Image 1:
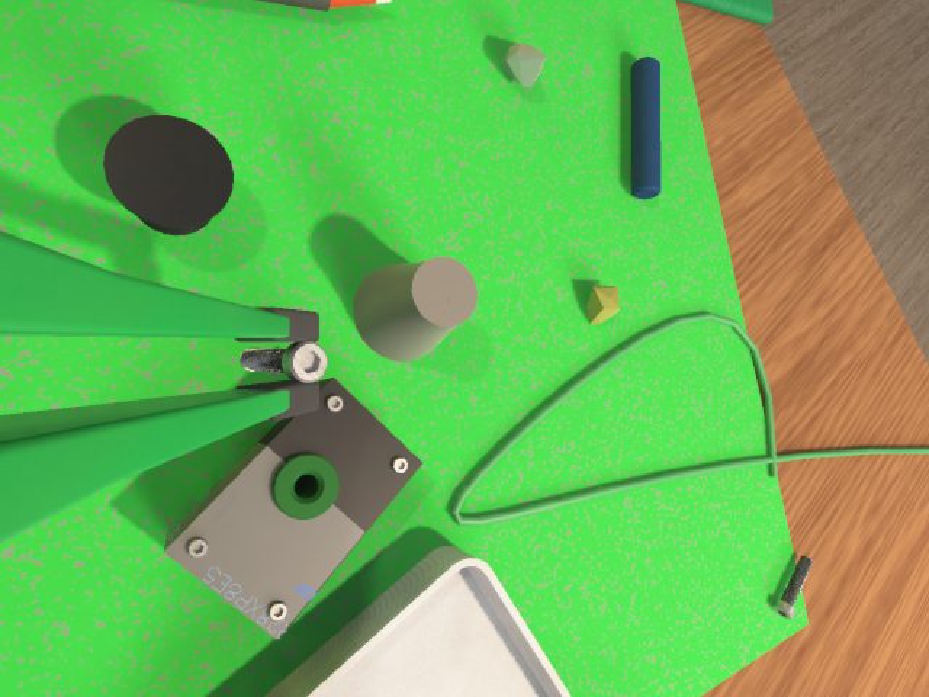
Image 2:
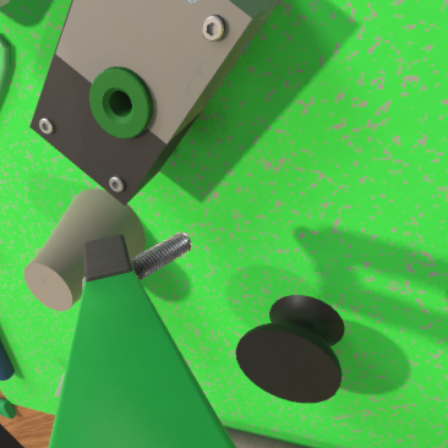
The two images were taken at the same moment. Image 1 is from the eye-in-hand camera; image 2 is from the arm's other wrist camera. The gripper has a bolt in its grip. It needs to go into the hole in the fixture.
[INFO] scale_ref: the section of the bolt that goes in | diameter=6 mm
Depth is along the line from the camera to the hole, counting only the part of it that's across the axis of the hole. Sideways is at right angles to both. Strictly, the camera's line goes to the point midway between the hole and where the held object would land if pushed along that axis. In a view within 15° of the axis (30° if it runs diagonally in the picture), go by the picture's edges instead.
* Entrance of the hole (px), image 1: (307, 486)
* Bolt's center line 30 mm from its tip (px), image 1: (308, 362)

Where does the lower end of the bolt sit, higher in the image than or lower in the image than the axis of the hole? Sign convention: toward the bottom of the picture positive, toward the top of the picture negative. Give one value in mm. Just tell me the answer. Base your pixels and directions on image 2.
37.3

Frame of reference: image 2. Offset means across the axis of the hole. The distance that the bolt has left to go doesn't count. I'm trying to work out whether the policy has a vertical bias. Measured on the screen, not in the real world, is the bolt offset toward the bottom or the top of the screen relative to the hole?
Bottom
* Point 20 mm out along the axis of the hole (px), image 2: (73, 139)
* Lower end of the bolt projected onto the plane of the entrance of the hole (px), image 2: (196, 225)
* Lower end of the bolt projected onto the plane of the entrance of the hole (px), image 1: (247, 361)
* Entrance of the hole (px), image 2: (117, 105)
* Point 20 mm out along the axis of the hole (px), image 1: (322, 496)
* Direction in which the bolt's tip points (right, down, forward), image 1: [-0.71, 0.00, 0.70]
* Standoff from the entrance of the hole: 7.9 mm

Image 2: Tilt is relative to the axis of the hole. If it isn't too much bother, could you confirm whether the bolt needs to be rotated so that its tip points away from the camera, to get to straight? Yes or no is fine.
Yes

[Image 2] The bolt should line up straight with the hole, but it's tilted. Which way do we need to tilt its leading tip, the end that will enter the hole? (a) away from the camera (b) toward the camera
a
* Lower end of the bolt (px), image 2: (184, 241)
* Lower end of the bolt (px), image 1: (250, 359)
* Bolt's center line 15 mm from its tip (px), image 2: (142, 265)

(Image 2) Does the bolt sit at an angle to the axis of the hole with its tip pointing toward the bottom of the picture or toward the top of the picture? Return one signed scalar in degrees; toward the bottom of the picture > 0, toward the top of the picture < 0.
16

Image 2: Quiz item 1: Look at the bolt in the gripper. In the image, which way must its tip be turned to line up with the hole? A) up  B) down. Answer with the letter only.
A
